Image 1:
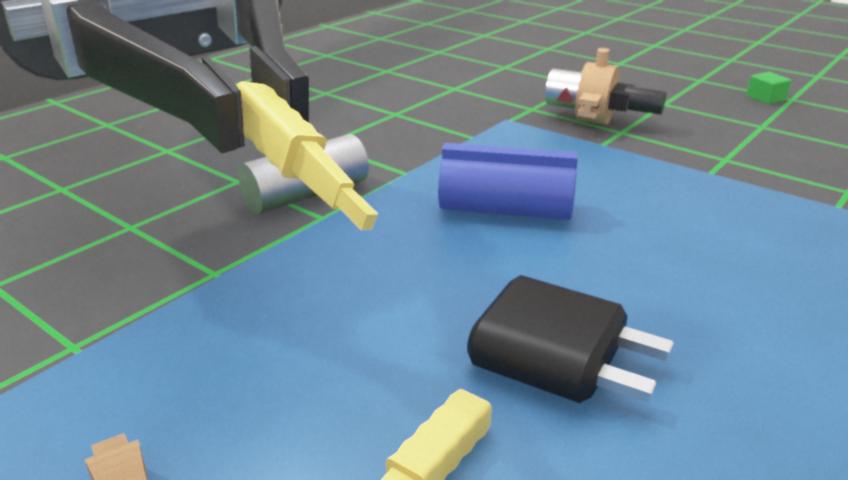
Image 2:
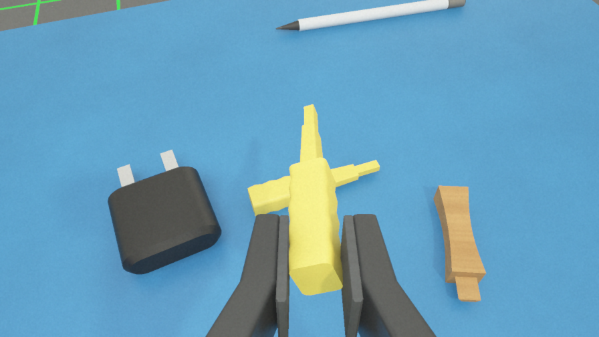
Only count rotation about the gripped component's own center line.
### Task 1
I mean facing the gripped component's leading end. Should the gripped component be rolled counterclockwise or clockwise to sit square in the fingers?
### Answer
Counterclockwise
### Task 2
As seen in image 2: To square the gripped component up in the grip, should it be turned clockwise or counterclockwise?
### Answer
Clockwise
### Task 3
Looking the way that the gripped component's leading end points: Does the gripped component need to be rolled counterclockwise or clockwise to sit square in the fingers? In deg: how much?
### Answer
19.7° clockwise
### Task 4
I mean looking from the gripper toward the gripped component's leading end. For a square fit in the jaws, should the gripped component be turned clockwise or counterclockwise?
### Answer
Clockwise
